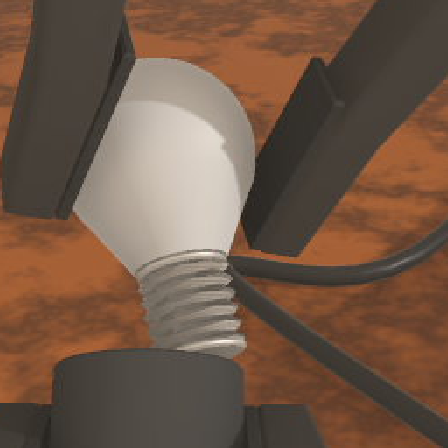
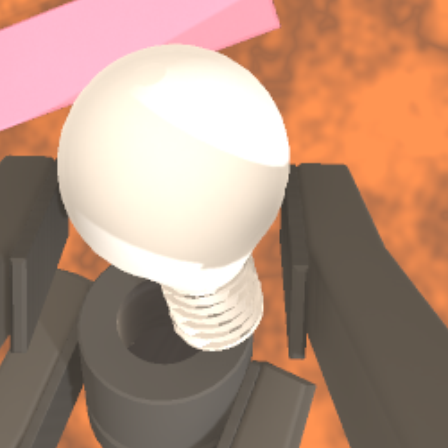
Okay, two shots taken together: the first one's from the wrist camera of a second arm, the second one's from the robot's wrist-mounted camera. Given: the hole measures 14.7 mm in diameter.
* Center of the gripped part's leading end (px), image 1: (201, 358)
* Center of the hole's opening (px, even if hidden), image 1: (149, 368)
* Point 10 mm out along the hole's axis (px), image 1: (151, 298)
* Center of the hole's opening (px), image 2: (166, 318)
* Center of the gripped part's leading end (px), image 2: (219, 312)
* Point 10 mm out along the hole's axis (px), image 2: (165, 279)
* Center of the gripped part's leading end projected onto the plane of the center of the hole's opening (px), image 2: (219, 320)
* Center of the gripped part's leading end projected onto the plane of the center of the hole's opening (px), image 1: (201, 373)
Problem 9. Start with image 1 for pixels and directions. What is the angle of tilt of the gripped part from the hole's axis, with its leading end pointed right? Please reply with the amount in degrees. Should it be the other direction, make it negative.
13
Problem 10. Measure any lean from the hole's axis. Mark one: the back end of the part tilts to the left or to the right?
left
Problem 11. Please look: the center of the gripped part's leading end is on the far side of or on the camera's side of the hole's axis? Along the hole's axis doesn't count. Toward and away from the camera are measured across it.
Far side
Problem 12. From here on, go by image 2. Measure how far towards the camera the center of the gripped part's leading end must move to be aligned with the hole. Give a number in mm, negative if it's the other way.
-0.6
